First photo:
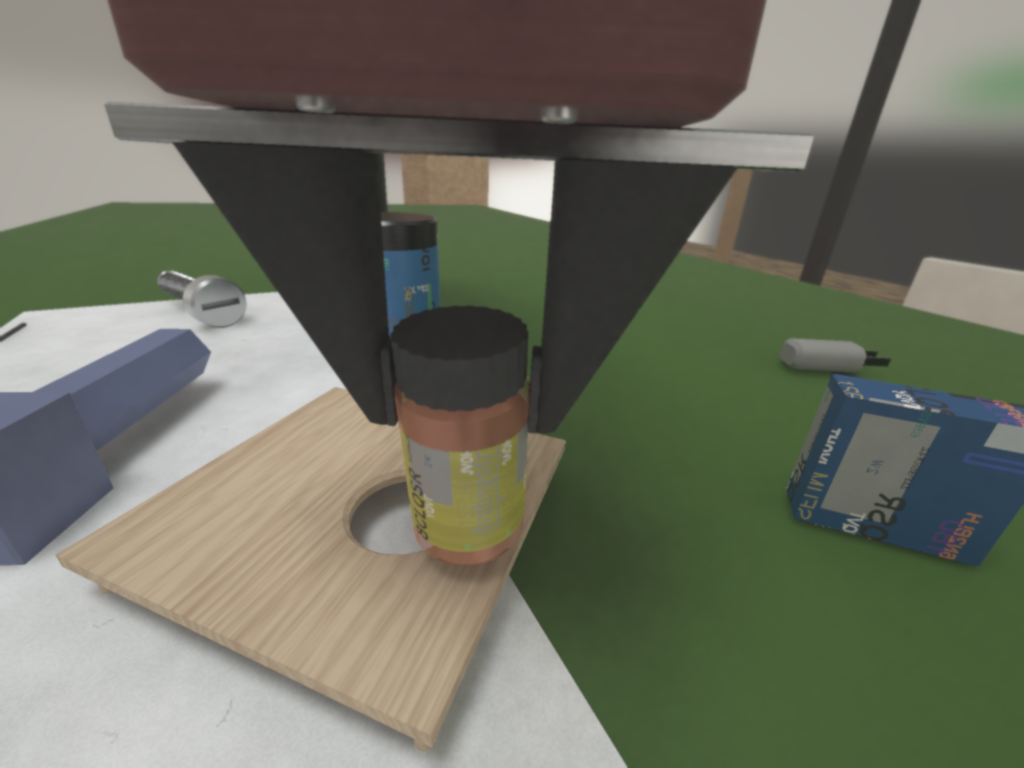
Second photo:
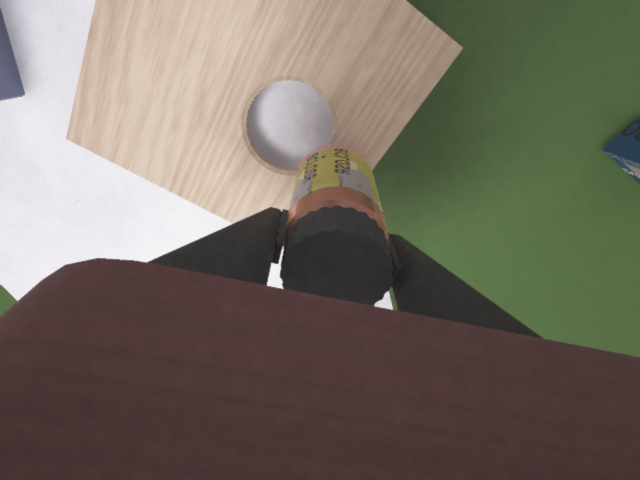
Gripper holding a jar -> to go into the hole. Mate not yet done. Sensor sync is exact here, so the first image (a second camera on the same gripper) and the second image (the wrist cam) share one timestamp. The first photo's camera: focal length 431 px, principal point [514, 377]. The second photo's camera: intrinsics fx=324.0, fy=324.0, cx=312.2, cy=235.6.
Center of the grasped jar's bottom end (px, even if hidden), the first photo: [469, 522]
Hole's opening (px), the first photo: [406, 506]
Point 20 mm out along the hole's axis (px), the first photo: [402, 457]
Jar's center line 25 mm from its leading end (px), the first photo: [466, 457]
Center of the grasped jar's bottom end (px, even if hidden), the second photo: [334, 179]
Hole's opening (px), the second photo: [289, 129]
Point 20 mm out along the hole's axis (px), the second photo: [285, 142]
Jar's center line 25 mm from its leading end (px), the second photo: [334, 208]
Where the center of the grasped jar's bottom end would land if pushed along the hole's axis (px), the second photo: [333, 172]
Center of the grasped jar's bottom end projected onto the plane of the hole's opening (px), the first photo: [469, 542]

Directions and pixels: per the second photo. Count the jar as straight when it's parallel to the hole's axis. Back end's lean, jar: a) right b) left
b

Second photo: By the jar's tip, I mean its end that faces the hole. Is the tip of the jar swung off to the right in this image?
Yes.

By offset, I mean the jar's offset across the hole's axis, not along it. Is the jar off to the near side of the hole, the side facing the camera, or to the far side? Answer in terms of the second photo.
far

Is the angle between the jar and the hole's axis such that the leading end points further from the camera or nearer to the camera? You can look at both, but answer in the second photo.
Nearer

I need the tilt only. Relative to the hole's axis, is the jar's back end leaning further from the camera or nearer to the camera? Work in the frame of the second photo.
Further

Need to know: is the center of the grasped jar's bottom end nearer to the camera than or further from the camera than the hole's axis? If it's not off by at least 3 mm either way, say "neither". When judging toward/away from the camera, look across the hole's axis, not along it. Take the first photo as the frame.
Nearer

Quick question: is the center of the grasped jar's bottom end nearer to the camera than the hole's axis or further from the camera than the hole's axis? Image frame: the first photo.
Nearer
